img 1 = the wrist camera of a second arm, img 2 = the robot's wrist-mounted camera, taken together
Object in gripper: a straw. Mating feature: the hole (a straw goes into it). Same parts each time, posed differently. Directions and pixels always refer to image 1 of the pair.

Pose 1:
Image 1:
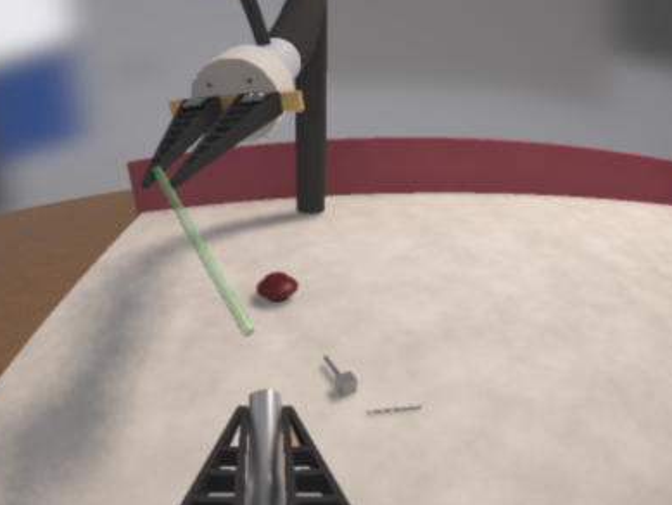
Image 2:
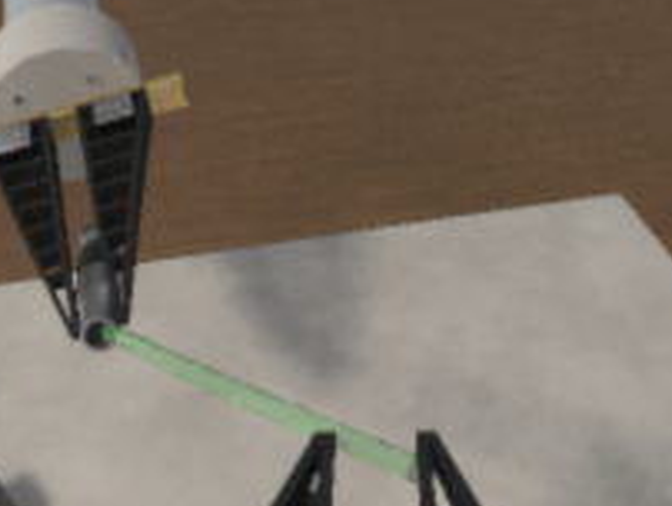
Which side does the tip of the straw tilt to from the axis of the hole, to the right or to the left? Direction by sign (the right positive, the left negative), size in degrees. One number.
26

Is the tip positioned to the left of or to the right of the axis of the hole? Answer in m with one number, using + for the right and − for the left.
-0.0070

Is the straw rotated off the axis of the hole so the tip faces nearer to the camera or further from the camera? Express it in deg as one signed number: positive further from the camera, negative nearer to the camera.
1

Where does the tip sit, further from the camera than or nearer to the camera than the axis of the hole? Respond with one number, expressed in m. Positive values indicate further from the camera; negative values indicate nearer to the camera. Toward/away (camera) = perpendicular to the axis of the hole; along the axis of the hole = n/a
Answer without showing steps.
-0.0100
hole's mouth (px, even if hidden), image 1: [265, 396]

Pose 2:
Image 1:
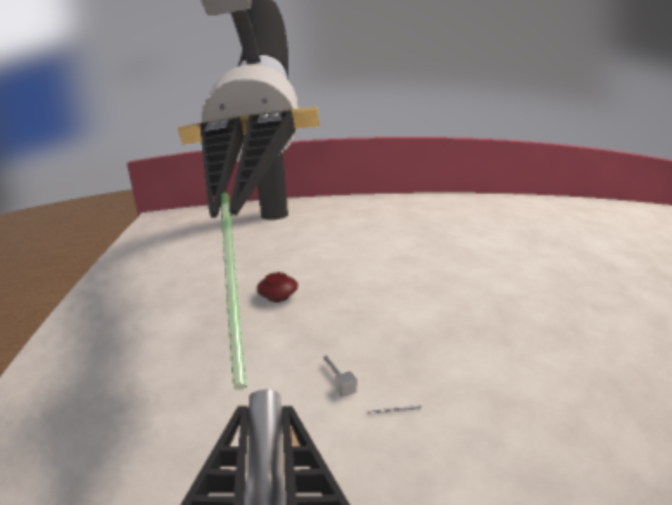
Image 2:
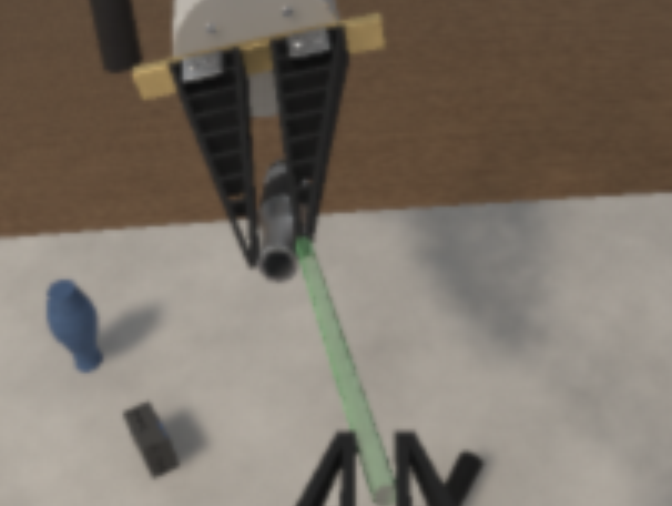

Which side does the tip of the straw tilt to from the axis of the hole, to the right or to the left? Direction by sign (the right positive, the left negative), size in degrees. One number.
6

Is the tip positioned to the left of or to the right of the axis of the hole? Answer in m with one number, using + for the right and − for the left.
-0.0102

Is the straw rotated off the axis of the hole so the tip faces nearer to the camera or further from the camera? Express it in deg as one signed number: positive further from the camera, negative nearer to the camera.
-3

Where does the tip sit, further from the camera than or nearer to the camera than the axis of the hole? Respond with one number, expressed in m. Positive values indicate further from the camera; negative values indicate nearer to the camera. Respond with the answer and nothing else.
-0.0053
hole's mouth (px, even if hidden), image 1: [265, 396]

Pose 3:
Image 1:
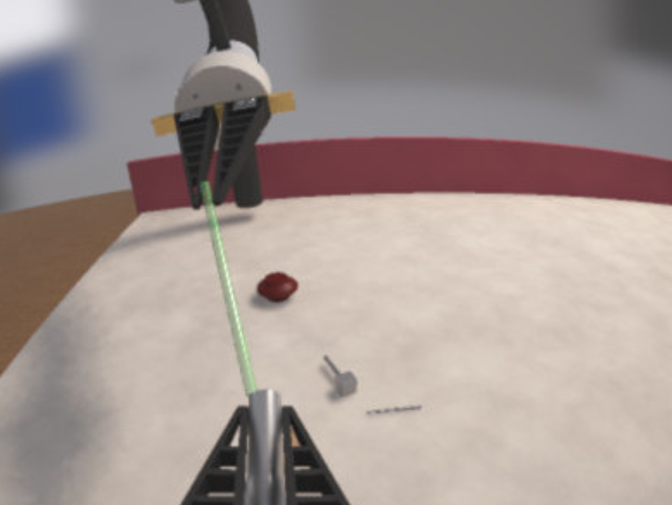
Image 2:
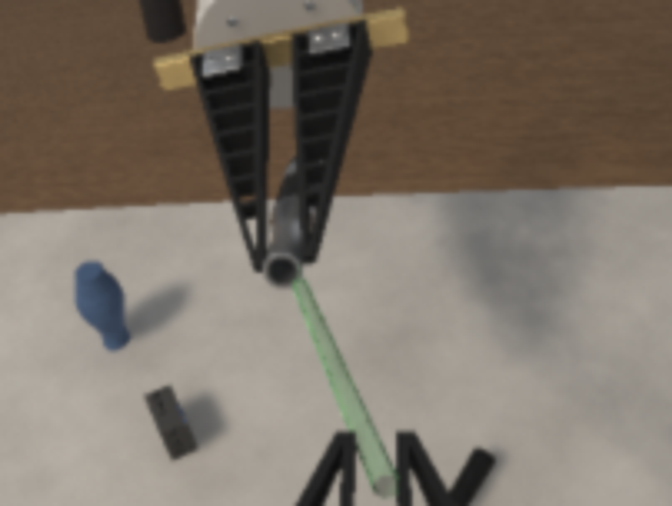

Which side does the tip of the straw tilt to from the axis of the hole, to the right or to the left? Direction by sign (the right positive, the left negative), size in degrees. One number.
13

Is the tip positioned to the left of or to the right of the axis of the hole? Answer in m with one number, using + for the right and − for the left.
-0.0052

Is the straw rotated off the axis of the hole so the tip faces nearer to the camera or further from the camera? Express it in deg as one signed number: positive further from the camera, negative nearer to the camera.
6

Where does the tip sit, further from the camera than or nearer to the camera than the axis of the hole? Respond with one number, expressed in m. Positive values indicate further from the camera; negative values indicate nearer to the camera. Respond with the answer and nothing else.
0.0048
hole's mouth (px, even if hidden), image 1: [265, 396]

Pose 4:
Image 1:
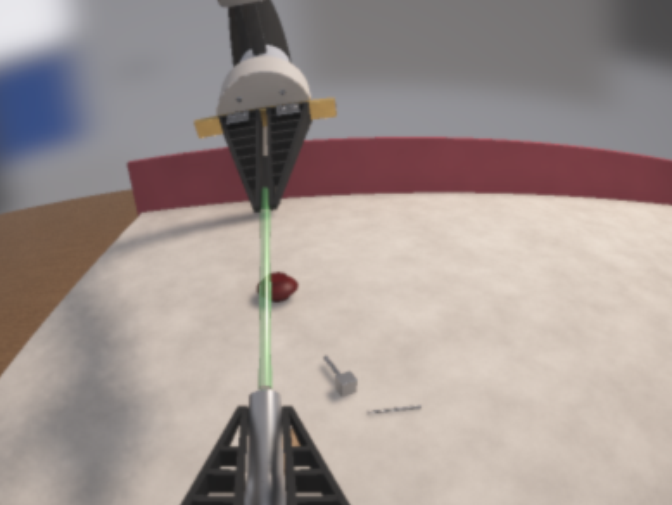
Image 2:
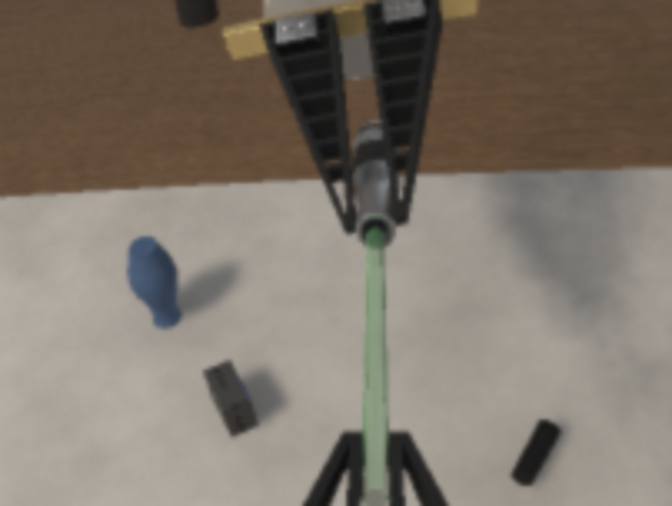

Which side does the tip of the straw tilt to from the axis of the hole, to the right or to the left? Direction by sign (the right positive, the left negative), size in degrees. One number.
0

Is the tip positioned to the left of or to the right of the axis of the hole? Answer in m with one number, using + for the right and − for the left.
0.0000

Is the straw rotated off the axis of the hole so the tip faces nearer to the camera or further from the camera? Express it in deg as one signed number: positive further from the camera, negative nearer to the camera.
0

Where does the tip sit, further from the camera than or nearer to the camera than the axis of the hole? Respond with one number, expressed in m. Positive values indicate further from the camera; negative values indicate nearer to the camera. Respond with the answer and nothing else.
0.0000
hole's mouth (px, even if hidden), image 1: [265, 396]

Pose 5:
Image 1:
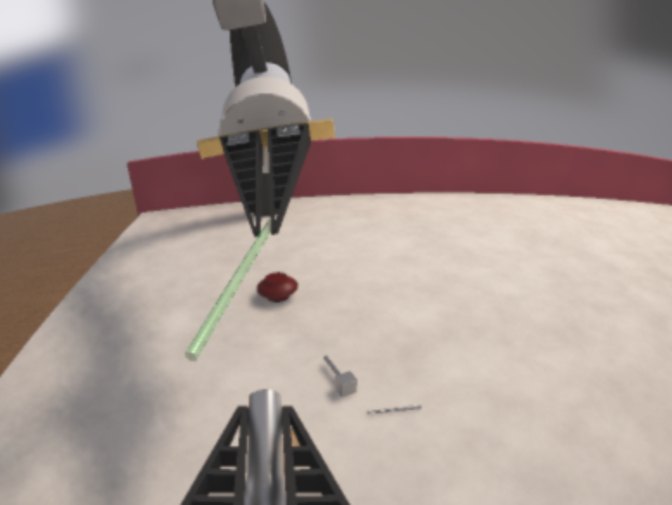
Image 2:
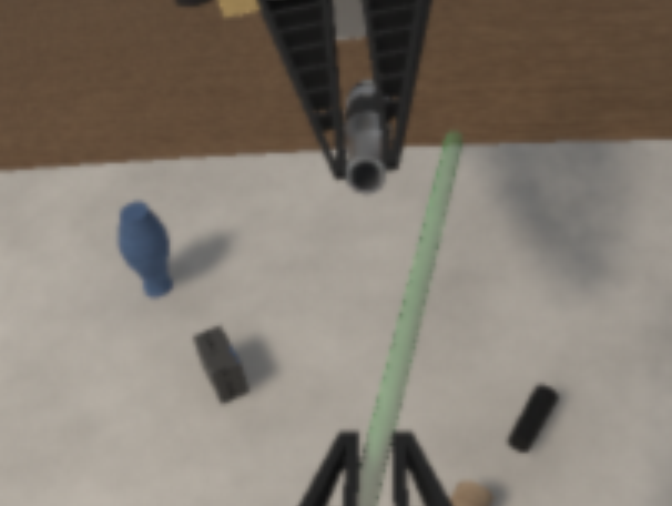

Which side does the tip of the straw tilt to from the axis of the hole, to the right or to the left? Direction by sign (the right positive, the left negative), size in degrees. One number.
-16

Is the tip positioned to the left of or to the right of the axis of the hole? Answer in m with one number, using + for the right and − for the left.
-0.0310

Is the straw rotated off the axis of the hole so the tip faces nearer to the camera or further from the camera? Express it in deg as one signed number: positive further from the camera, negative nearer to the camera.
-14

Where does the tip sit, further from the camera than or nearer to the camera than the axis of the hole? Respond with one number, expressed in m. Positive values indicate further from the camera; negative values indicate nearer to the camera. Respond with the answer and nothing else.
-0.0078
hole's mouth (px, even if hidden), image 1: [265, 396]
